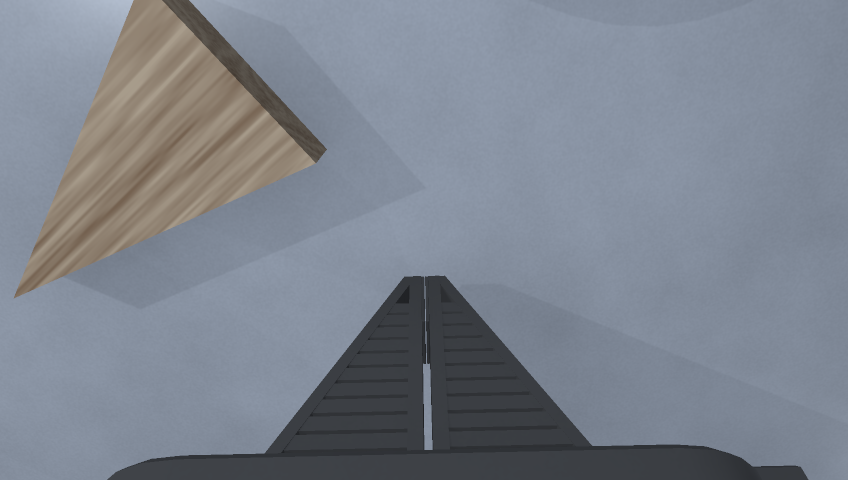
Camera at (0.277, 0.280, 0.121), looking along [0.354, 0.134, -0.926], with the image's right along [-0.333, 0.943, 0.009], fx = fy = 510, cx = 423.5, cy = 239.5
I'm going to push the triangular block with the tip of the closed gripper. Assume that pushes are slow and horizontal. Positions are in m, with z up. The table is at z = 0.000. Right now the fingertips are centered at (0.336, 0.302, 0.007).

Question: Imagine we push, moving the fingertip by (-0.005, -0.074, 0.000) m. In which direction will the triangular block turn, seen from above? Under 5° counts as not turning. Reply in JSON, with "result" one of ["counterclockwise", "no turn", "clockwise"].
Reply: {"result": "clockwise"}
